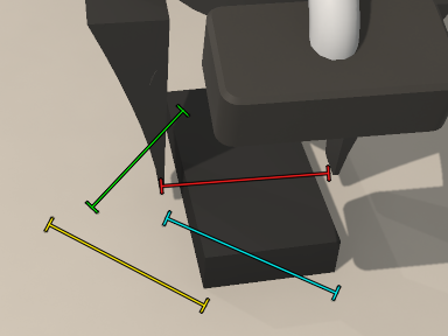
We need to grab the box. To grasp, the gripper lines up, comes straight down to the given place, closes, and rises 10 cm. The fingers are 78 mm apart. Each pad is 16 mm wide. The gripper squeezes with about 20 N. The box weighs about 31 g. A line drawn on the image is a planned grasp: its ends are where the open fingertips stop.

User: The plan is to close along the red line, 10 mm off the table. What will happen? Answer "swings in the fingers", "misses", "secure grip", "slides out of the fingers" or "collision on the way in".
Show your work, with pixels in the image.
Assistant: Open fingertips: (161, 186) and (328, 173)
Way in: clear.
The fingers overlap it by 10 mm from their tips.
Width at the pads: 57 mm
Once gripped, the pads press on it head-on.
Weight: about 31 g
Center of mass: (243, 175), 3 mm horizontally from the middle of where it's gripped
The pads can hold that.
Answer: secure grip
